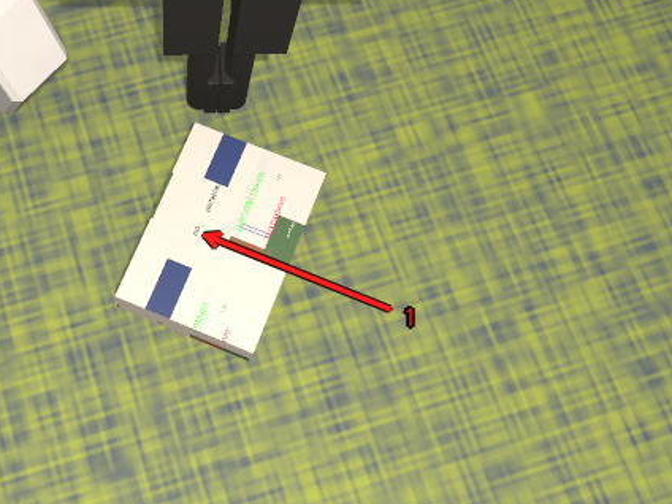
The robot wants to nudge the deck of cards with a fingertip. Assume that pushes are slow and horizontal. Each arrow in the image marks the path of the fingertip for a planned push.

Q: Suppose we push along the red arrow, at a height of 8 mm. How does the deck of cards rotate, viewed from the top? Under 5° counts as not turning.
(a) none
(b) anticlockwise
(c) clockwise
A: a
